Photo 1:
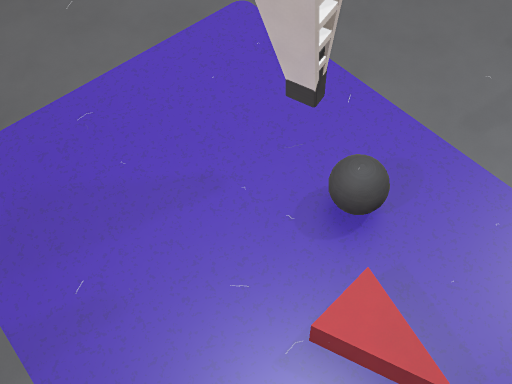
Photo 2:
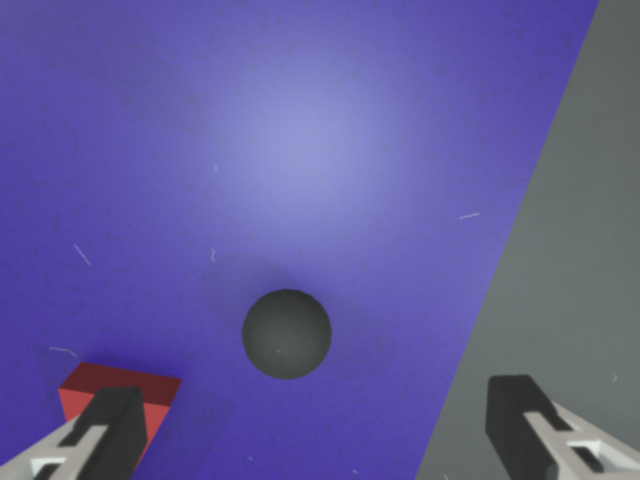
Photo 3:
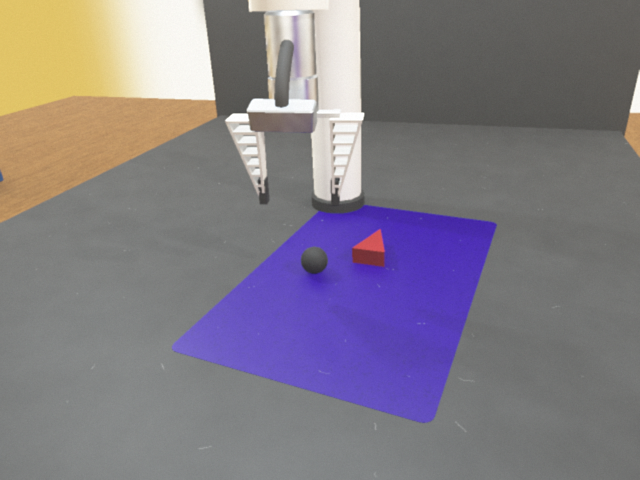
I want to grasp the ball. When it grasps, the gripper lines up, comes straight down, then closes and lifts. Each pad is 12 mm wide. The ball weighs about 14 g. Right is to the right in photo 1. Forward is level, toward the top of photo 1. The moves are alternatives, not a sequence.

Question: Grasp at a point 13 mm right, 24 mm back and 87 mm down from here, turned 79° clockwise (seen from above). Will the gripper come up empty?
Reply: No

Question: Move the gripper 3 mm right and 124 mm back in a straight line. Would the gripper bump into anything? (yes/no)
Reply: no

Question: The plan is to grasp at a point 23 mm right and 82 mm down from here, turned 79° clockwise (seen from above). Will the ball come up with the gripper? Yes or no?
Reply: No

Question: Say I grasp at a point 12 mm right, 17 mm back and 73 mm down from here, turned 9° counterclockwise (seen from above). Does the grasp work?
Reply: No

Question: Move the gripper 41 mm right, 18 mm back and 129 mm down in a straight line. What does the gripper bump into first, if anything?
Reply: The table

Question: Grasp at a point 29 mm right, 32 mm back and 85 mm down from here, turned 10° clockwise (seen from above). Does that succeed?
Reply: No

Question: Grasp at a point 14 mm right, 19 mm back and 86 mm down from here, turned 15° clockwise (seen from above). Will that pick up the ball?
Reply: Yes

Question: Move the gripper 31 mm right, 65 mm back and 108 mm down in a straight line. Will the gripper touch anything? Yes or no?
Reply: Yes

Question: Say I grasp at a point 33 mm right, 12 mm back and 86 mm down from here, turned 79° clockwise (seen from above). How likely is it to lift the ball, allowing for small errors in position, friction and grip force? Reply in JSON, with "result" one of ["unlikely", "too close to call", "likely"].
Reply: {"result": "unlikely"}

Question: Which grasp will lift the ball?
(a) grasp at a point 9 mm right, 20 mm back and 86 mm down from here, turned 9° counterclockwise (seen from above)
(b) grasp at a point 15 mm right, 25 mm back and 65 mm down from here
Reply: (a)
